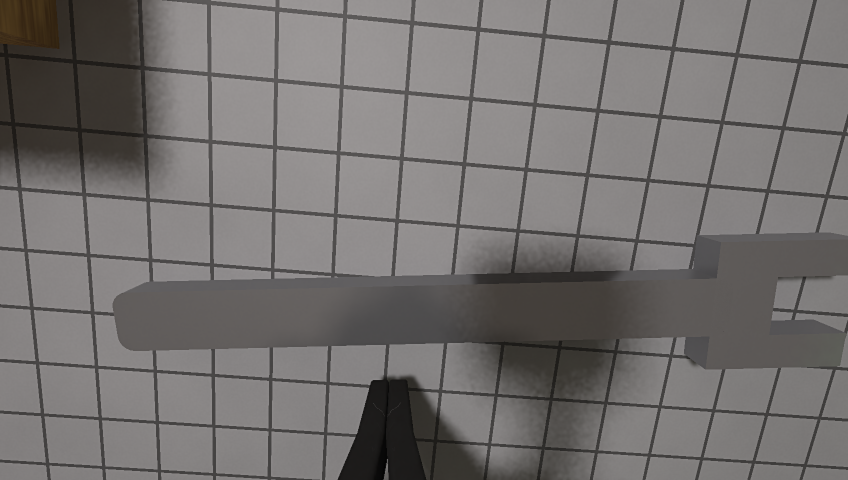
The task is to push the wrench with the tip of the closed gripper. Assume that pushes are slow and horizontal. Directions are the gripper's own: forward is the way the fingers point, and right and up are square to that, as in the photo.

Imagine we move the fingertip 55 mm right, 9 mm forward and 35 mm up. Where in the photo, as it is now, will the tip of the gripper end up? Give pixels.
(566, 285)

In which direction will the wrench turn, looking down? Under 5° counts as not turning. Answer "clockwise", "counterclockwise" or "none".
none
